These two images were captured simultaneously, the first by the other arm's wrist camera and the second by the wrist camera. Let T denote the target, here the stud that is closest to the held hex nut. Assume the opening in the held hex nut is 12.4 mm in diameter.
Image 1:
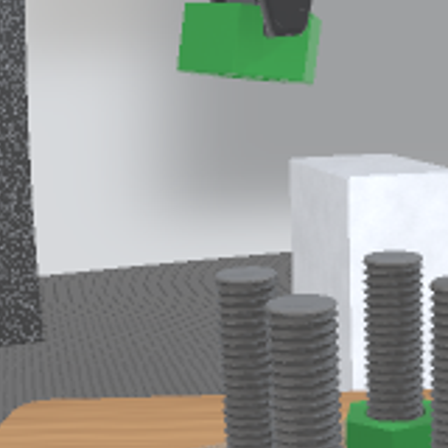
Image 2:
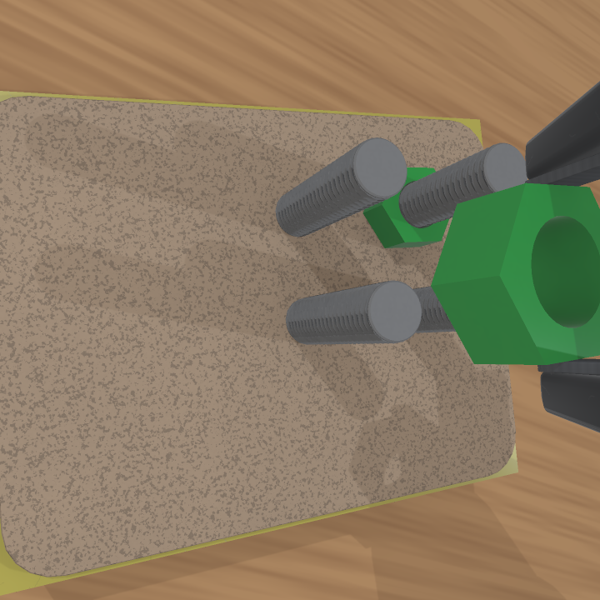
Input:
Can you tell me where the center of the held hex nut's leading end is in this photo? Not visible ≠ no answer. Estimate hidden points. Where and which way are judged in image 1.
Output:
(246, 77)
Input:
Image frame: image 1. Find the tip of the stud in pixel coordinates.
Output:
(300, 301)
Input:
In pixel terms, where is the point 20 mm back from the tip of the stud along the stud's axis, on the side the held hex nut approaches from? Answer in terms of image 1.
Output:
(297, 175)
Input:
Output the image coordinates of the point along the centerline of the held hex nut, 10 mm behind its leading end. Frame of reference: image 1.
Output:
(254, 13)
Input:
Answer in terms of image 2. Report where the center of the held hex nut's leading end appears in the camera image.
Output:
(495, 281)
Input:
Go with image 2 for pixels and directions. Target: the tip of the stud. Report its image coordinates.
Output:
(396, 311)
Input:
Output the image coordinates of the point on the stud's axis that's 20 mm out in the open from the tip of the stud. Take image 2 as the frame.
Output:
(465, 303)
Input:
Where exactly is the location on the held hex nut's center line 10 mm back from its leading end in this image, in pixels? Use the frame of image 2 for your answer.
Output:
(567, 271)
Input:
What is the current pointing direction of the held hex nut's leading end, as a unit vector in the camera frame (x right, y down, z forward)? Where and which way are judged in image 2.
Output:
[-0.50, 0.08, 0.86]
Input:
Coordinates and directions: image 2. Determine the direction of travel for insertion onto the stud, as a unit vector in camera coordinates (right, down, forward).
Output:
[-0.38, 0.08, 0.92]
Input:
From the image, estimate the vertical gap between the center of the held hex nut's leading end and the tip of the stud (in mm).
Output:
35.3
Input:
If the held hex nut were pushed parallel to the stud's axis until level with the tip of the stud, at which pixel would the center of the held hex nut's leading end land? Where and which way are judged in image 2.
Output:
(360, 302)
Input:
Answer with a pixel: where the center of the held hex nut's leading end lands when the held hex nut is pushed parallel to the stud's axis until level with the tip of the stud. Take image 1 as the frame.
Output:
(253, 304)
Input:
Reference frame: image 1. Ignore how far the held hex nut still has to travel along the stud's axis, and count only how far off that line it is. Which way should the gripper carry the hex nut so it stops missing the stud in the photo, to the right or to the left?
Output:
It should carry it to the right.
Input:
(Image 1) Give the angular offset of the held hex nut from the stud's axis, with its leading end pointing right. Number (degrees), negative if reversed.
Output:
-7
